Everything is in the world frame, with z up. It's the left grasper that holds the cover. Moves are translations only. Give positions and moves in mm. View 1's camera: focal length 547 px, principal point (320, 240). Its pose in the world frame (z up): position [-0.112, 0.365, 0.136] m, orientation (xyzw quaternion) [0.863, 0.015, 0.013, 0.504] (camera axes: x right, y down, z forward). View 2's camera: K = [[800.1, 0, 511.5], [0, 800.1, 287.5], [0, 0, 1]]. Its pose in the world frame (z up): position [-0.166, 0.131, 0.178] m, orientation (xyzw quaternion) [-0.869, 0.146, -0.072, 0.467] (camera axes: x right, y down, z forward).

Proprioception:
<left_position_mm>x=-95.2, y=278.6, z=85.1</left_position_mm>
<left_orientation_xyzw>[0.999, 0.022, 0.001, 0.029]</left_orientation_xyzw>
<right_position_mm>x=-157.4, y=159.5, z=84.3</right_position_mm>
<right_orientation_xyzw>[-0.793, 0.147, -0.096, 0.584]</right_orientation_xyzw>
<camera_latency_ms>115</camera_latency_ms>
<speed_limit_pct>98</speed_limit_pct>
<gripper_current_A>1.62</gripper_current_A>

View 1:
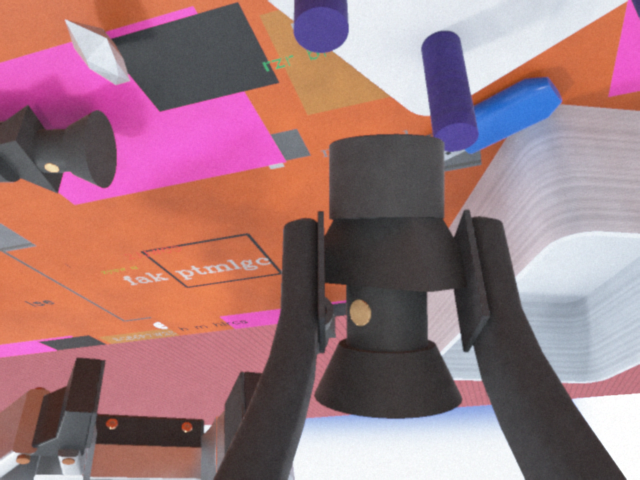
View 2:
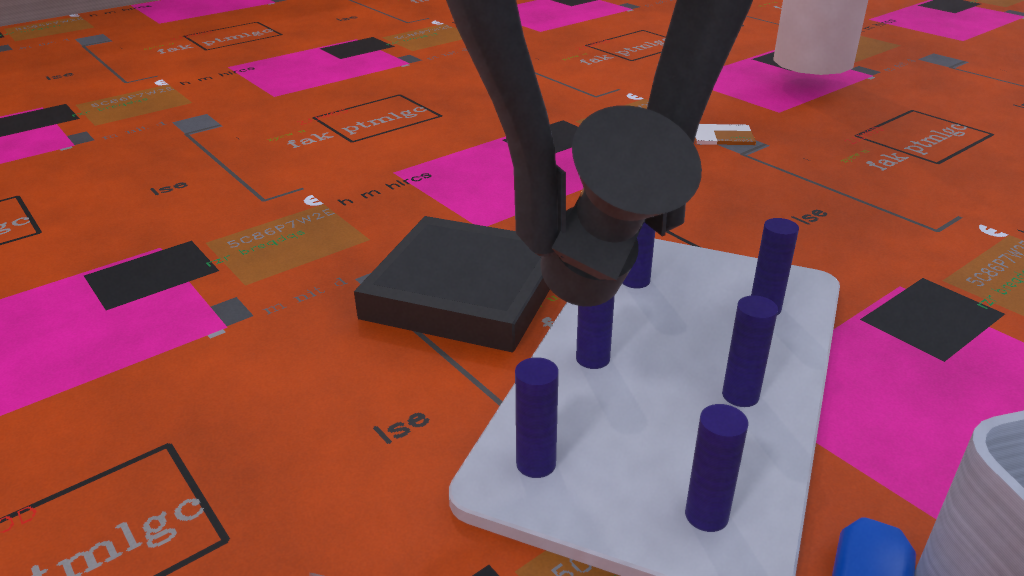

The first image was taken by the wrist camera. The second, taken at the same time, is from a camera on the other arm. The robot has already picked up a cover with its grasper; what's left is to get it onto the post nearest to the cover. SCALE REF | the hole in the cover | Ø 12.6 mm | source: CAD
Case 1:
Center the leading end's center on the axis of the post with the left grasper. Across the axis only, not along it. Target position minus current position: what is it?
x=-11.7, y=0.2, z=0.0
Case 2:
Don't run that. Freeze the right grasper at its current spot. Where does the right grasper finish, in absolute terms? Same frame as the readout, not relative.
x=-157.4, y=159.5, z=84.3
